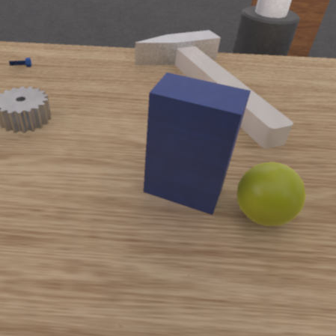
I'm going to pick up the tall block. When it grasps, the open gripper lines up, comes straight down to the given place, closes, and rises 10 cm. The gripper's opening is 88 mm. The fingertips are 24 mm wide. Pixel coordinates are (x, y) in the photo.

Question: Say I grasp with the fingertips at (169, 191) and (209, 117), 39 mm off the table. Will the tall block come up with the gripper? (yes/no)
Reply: yes
